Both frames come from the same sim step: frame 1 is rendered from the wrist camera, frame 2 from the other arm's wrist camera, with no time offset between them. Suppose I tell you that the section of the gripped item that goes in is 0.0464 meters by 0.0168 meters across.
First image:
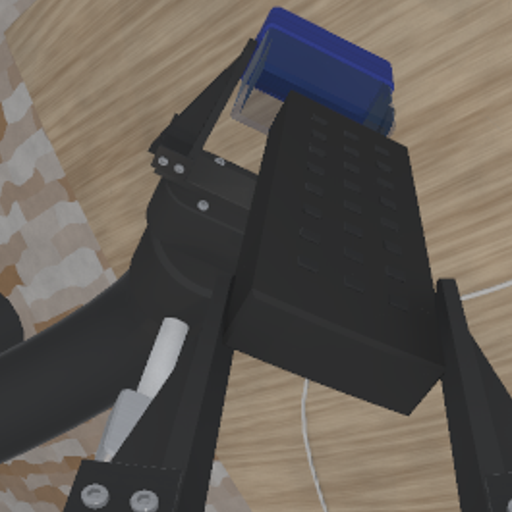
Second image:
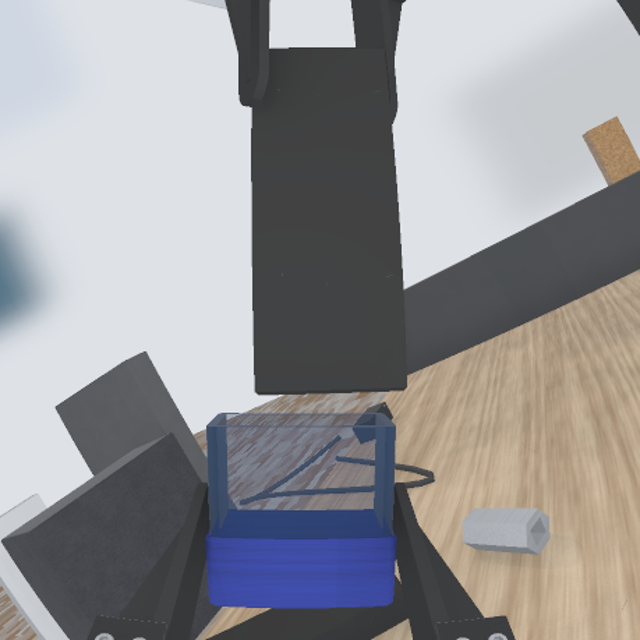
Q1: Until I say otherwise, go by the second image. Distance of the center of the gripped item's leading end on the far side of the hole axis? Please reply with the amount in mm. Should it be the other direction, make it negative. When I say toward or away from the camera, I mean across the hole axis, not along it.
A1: 3
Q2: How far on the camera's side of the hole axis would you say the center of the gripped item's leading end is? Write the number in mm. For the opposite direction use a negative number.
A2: -3
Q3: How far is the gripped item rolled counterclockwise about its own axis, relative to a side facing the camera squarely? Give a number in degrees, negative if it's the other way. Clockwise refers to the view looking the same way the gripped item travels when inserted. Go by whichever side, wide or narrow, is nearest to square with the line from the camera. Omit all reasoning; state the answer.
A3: 3
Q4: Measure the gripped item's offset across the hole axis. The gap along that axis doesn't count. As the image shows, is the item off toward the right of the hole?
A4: Yes
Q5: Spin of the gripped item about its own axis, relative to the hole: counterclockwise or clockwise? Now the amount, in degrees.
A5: 0°
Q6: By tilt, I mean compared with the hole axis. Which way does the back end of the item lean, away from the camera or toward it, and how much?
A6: Away from the camera, 4 degrees.
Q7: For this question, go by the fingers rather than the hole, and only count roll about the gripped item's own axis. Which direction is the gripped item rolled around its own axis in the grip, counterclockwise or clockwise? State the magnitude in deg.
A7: 27° clockwise
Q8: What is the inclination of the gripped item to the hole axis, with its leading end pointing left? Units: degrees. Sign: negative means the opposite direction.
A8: -2
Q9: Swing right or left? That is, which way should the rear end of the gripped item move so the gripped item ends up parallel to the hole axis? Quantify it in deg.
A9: 2° right
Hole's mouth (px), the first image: (312, 121)
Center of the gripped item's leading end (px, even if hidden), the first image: (338, 136)
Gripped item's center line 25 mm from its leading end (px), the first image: (338, 167)
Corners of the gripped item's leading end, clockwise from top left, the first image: (292, 92), (402, 146), (382, 178), (273, 126)
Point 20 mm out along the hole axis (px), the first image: (310, 148)
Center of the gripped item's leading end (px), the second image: (330, 392)
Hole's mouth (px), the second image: (301, 419)
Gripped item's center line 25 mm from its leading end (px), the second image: (327, 313)
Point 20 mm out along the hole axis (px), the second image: (301, 356)
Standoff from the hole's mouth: 8 mm
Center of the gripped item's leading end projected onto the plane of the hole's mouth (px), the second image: (330, 418)
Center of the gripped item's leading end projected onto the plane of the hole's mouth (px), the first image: (339, 126)
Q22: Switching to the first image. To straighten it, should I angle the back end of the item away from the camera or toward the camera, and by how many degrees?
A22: Away from the camera, 4 degrees
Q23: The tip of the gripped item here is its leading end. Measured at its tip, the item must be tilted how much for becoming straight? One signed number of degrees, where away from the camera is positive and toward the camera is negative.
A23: -4°
